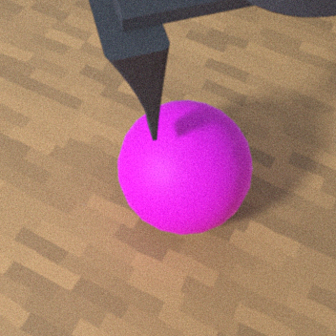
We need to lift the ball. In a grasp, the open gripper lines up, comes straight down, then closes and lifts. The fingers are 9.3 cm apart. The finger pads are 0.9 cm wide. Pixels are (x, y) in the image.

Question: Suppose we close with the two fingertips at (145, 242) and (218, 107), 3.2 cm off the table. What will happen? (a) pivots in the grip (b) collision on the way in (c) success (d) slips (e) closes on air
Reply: c
